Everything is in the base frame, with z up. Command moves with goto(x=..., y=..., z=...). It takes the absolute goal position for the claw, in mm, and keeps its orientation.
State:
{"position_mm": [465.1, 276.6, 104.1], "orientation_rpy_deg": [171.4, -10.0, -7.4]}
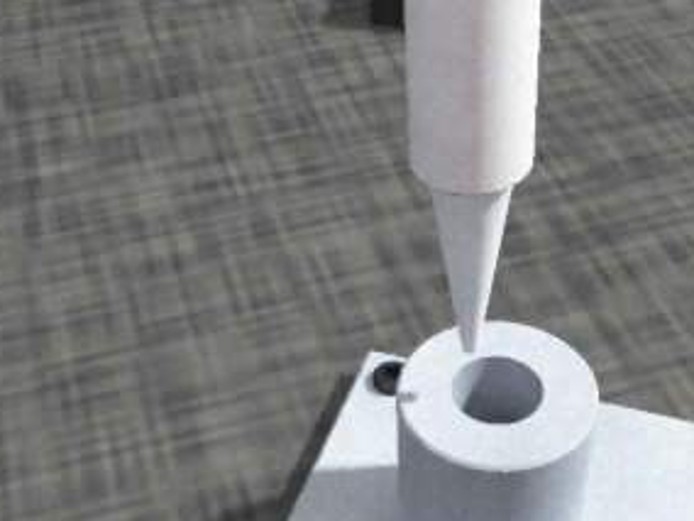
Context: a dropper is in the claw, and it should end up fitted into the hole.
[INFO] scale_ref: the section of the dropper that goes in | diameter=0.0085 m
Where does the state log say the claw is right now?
[465.1, 276.6, 104.1]
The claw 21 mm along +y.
goto(x=465.1, y=297.6, z=104.1)
